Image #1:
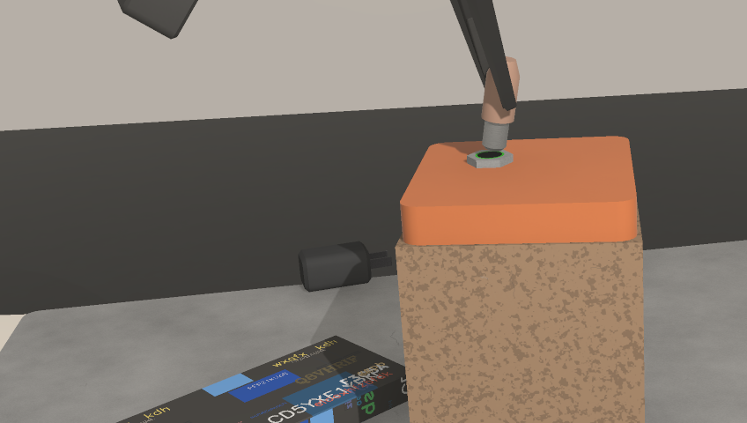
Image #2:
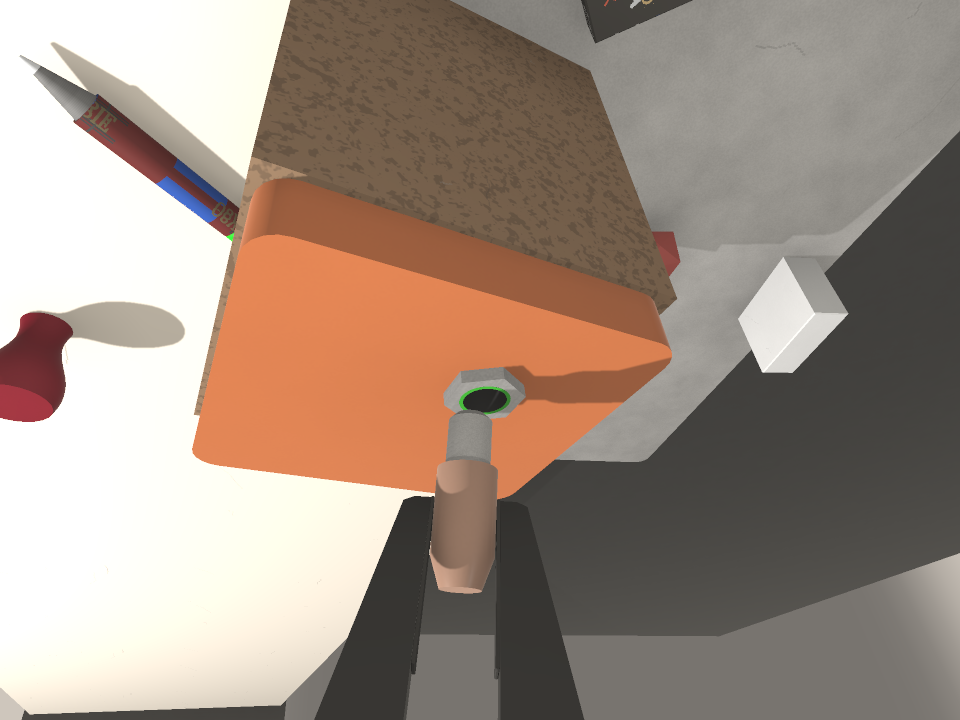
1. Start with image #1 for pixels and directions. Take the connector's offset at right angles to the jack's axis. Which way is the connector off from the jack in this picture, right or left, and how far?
Right, 1.9 mm

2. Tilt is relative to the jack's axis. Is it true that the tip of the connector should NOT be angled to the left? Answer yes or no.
yes

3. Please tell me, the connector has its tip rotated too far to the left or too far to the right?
Too far to the left.

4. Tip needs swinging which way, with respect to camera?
Toward the camera.

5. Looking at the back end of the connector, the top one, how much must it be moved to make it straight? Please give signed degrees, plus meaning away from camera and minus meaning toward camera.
+4°

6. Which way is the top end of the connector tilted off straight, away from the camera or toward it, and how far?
Toward the camera, 4 degrees

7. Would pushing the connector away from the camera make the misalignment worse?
No
